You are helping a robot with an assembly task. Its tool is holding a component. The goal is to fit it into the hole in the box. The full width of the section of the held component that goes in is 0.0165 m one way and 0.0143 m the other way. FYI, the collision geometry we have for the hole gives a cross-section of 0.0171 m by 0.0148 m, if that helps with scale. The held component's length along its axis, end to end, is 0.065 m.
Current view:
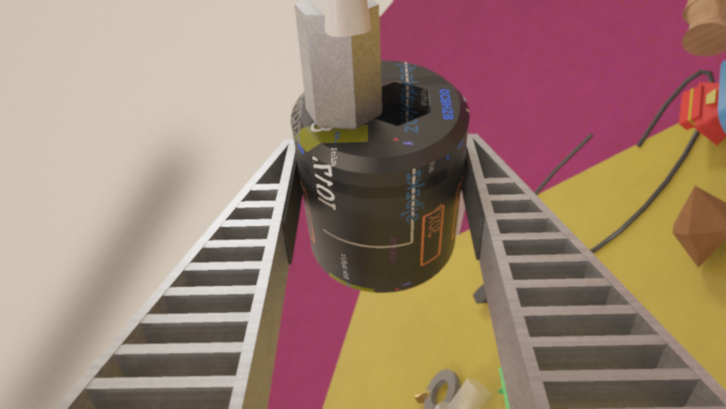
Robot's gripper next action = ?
Tilt the component's back end 11° nearer to the camera, pivoting on its tip. Twist it 20° clockwise, as seen from its back end. Move the component 11 mm to the right and 5 mm further from the camera. Then guide it straight in.
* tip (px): [343, 113]
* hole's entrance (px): [396, 102]
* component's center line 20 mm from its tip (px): [337, 18]
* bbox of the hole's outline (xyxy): [362, 81, 430, 124]
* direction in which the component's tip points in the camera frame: [0.05, 0.82, 0.57]
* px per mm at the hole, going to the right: 4.5
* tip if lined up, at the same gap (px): [396, 96]
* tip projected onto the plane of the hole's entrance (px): [344, 119]
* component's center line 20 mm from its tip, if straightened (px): [336, 27]
